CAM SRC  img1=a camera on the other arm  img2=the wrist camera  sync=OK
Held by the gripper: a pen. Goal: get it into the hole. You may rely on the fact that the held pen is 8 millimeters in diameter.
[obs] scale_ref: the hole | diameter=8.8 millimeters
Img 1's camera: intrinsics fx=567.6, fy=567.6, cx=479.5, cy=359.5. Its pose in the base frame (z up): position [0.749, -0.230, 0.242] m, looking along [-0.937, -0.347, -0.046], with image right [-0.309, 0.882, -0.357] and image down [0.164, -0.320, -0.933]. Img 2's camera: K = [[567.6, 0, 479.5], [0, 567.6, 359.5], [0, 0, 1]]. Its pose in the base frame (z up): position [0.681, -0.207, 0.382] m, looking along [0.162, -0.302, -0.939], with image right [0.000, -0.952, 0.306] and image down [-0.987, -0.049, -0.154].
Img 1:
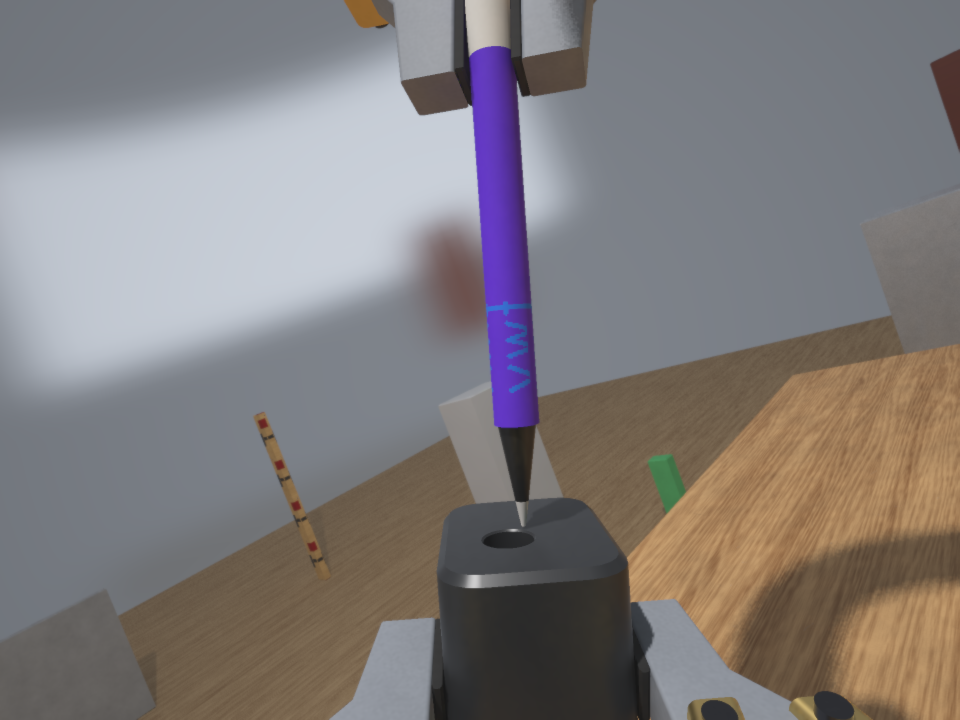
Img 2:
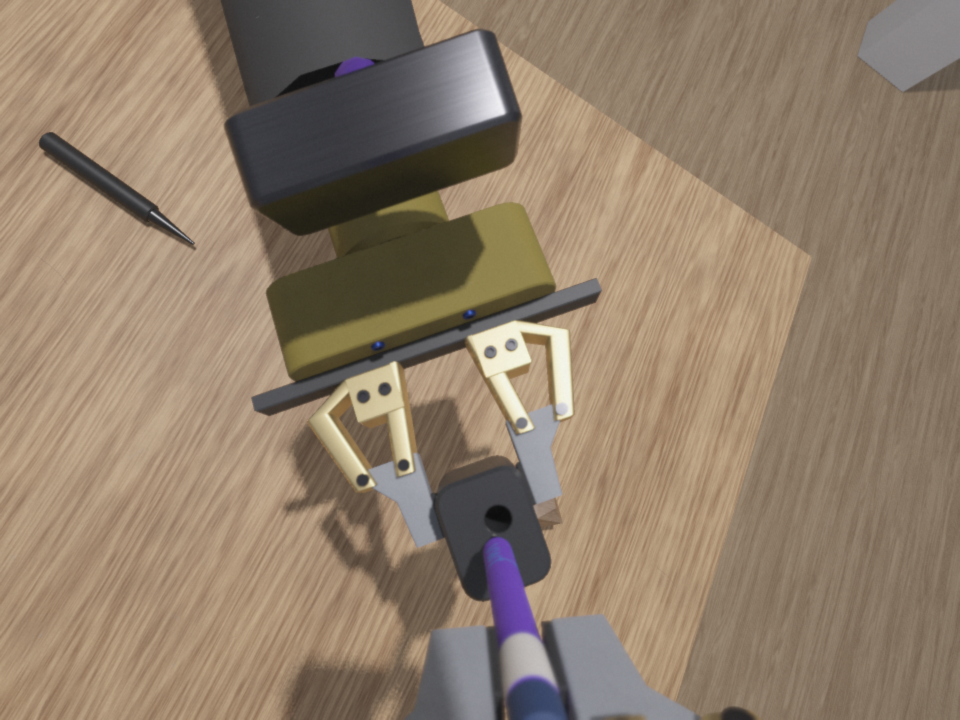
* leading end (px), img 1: (523, 525)
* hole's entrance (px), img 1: (508, 538)
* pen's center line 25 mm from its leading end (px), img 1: (514, 386)
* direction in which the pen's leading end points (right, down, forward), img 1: [0.07, 1.00, 0.04]
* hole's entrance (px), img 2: (498, 519)
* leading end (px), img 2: (493, 535)
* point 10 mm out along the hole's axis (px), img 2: (500, 526)
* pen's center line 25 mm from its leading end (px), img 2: (499, 558)
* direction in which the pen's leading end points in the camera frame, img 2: [-0.04, 0.06, 1.00]
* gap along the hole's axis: 0.6 mm
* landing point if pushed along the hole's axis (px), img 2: (493, 535)
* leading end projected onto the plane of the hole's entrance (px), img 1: (523, 528)

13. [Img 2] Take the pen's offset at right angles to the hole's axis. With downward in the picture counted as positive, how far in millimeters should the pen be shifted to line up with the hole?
-4.9 mm

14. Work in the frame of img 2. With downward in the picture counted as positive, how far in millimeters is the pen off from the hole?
+4.9 mm
